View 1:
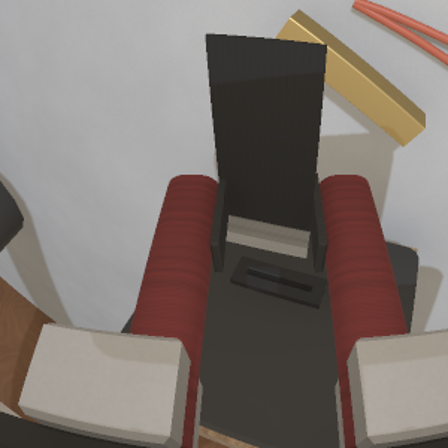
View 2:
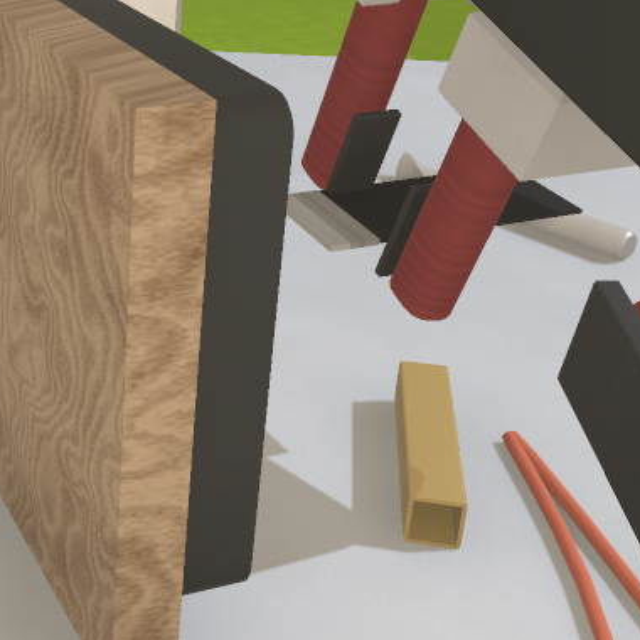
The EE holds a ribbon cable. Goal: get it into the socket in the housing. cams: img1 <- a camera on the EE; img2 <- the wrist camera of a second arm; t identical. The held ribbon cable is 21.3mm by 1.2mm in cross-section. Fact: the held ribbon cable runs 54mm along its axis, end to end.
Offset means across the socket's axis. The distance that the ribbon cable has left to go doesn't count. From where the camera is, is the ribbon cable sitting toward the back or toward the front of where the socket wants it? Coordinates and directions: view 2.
front
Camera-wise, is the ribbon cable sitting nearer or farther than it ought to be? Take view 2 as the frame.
nearer
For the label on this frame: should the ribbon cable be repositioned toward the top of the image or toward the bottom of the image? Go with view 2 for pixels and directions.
Bottom
